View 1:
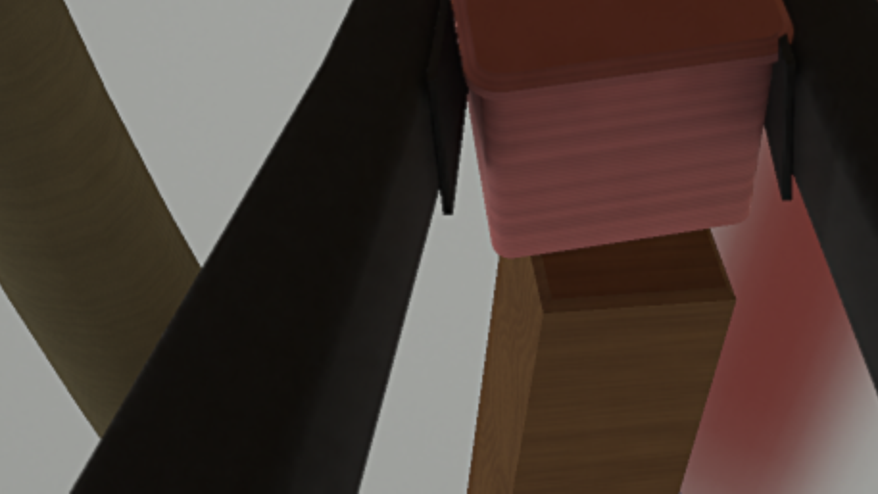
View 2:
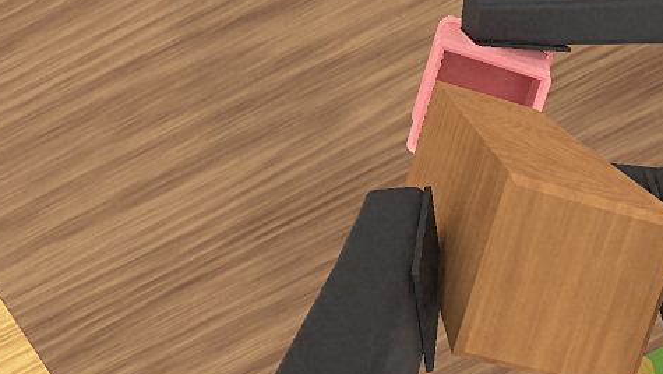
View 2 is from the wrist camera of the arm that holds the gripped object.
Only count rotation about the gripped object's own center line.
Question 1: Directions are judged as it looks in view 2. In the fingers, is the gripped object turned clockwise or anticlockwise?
Clockwise
